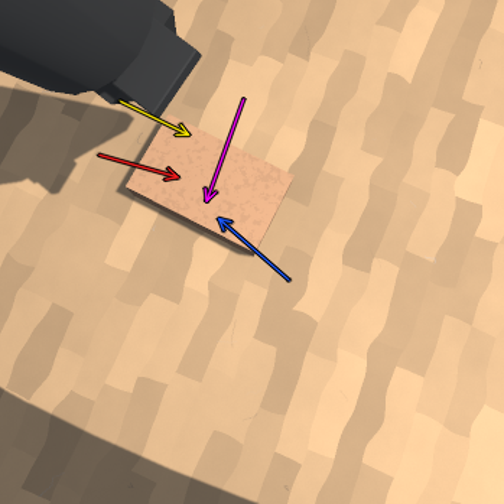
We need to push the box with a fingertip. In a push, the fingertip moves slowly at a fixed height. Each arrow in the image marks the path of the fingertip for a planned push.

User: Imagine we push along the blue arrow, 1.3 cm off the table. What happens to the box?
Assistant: It slides, and turns clockwise by about 15° (seen from above).
